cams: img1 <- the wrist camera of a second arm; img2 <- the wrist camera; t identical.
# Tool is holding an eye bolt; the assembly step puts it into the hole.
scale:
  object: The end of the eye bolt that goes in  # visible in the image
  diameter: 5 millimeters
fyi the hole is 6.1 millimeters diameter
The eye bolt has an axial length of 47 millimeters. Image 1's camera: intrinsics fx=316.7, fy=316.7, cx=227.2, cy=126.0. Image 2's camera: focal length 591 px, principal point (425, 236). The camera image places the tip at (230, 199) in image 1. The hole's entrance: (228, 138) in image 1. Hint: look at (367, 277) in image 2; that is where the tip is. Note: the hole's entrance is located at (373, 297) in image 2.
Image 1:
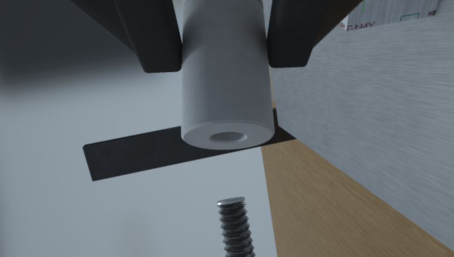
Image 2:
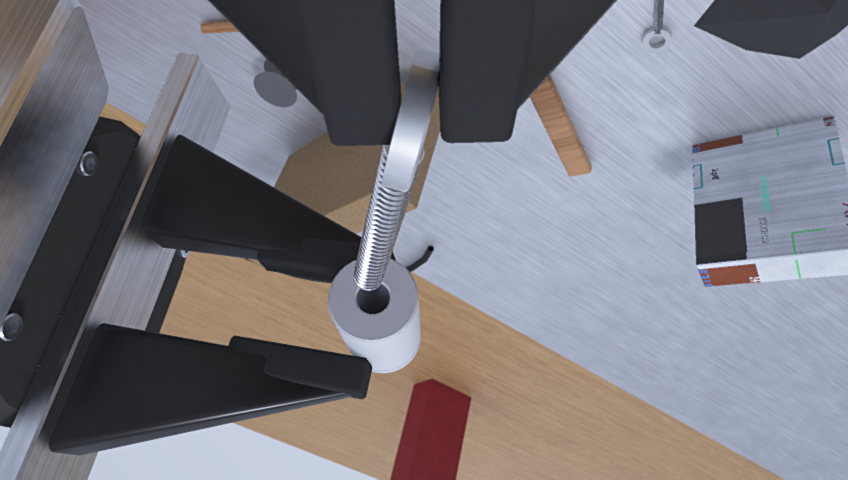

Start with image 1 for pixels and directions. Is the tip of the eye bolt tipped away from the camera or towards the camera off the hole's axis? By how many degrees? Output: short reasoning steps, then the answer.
If it were straight, the eye bolt would be seen about 84° from end-on
It's seen about 94° from end-on
Its tail end leans 94 - 84 = 10° away from the camera, so its tip points towards the camera
So: 10° towards
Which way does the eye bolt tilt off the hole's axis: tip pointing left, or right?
left
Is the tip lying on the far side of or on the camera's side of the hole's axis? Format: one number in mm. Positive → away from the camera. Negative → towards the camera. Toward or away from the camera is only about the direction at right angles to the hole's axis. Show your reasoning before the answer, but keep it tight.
Image 1: tip at (230, 199), hole at (228, 138)
Image 2: tip at (367, 277), hole at (373, 297)
Let g be the gap along the axis, d the offset away from image 1's camera, and s the offset to the right in image 1
s ≈ 0.0 mm
In image 1 it looks 10.1 mm out along the axis: 0.96 g + 0.3 d = 10.1
In image 2 it looks 0.1 mm across the axis (right is positive): 0.88 d + 0.47 s = 0.1
Solving: g = 10.5 mm, d = 0.1 mm
So: 0.1
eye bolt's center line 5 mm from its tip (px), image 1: (235, 230)
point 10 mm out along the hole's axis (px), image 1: (230, 195)
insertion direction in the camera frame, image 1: [-0.04, -0.94, 0.33]
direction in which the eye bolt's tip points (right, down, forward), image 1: [-0.17, -0.97, 0.15]
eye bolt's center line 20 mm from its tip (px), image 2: (385, 214)
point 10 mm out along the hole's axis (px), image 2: (367, 278)
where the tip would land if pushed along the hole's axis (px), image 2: (373, 297)
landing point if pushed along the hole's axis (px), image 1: (228, 138)
